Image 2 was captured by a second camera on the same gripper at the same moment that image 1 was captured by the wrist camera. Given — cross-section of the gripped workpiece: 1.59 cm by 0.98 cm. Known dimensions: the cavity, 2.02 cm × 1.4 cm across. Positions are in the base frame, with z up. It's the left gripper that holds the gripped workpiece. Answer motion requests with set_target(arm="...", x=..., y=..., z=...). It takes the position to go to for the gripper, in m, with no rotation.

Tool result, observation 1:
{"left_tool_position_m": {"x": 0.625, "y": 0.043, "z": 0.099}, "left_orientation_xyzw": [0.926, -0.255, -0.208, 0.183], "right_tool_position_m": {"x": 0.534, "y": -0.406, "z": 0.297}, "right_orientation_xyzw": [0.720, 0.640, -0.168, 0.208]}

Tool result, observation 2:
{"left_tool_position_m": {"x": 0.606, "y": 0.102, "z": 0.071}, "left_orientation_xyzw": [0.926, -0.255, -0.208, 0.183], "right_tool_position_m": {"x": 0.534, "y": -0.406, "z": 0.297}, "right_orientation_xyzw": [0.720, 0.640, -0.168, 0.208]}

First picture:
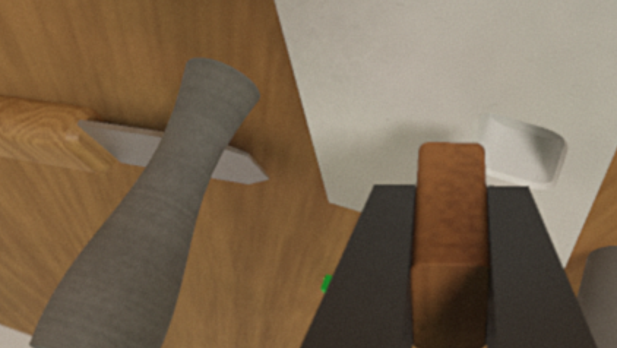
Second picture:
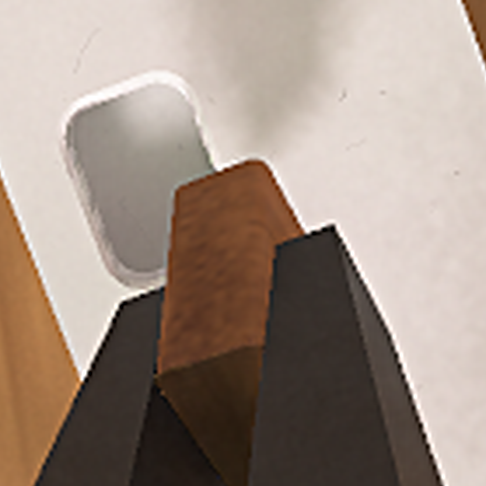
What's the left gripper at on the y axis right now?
0.102
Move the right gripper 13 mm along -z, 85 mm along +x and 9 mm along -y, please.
set_target(arm="right", x=0.619, y=-0.415, z=0.284)
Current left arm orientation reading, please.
[0.926, -0.255, -0.208, 0.183]
